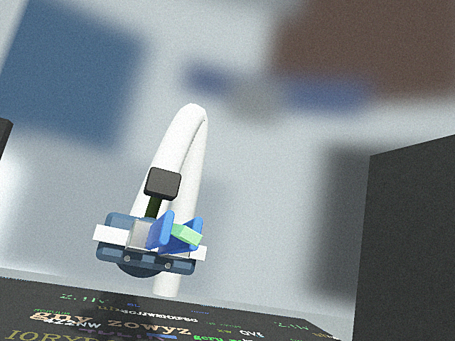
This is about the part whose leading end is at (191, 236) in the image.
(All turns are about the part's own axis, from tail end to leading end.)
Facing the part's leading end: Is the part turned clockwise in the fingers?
Yes

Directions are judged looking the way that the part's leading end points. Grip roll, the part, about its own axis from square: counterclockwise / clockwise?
Counterclockwise

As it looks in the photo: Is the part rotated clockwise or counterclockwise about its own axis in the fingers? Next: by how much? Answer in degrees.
Clockwise, 17°

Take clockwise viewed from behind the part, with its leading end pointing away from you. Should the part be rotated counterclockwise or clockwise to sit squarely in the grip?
Clockwise
